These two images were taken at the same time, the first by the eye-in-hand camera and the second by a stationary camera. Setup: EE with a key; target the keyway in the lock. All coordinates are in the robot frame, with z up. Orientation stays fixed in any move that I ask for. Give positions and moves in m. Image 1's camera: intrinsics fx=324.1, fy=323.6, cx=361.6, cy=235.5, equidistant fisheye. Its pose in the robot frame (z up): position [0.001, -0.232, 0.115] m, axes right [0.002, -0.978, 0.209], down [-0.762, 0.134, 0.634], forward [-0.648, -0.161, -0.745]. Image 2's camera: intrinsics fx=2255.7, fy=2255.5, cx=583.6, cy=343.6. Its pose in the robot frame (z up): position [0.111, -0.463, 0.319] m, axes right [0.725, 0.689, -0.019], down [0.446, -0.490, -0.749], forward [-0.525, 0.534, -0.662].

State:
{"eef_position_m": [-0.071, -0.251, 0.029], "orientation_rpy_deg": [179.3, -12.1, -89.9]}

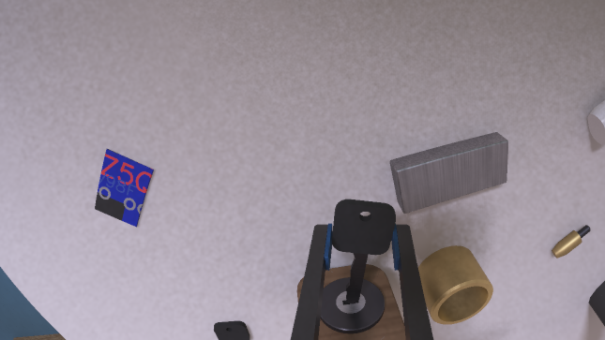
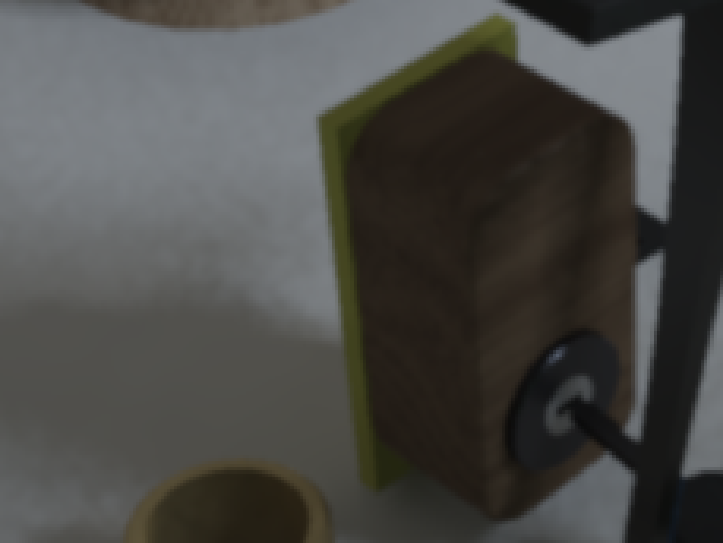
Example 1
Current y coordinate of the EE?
-0.251 m

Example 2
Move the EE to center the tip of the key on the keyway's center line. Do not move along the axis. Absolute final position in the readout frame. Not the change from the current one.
[-0.071, -0.251, 0.028]

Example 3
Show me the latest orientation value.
[179.3, -12.1, -89.9]

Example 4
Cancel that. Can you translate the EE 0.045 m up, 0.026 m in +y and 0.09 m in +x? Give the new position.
[0.019, -0.225, 0.074]
